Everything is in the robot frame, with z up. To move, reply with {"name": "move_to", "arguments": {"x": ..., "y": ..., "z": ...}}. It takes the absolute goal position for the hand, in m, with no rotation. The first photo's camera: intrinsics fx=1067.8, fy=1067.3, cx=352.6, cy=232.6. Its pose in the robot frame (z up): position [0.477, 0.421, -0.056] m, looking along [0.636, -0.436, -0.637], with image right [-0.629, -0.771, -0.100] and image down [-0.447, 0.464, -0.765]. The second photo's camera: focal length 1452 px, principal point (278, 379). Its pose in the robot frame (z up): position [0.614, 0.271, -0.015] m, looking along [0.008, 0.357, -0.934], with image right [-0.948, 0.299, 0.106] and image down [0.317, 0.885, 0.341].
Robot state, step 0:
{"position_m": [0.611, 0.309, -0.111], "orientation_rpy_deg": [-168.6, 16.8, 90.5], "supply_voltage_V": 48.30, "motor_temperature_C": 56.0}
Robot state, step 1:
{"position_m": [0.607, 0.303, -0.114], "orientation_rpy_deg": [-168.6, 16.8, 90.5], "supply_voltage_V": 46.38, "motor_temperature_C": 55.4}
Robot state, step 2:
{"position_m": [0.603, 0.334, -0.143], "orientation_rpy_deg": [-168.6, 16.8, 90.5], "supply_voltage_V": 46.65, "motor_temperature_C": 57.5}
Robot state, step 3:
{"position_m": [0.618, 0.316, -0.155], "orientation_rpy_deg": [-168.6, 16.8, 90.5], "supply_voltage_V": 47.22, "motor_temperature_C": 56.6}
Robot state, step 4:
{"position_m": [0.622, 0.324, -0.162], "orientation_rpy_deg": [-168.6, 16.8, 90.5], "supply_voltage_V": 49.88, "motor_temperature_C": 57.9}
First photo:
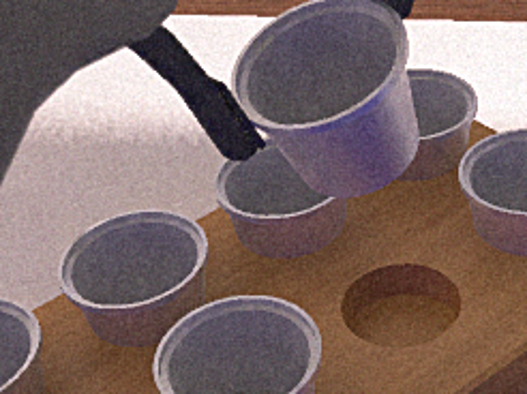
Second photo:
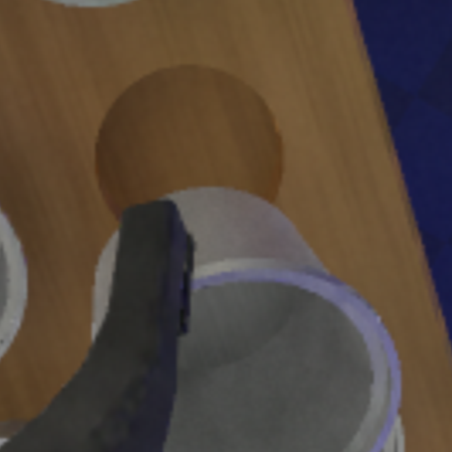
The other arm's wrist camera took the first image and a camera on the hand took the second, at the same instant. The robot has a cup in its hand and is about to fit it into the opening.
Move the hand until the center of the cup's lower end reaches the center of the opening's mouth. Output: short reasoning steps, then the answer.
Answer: Now at [0.622, 0.324, -0.162]
Move by [-0.002, -0.005, -0.045]
x: 0.622 - 0.002 = 0.620
y: 0.324 - 0.005 = 0.319
z: -0.162 - 0.045 = -0.207
Final answer: {"name": "move_to", "arguments": {"x": 0.620, "y": 0.319, "z": -0.207}}
